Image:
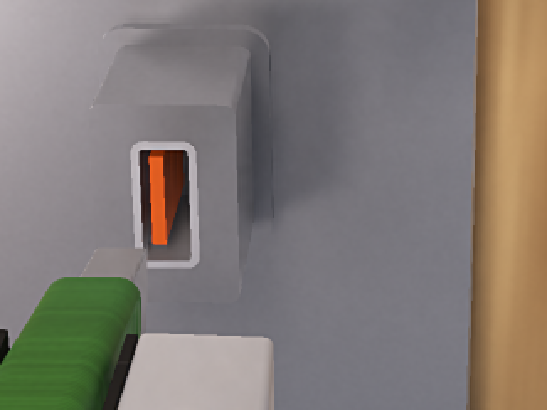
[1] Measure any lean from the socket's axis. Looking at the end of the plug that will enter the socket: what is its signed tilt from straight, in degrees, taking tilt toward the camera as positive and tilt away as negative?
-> -14°
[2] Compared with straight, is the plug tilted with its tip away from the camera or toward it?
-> It's tilted with its tip away from the camera.
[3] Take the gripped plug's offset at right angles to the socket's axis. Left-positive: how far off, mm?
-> 0.8 mm
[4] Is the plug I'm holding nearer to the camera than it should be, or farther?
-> It's farther than it should be.
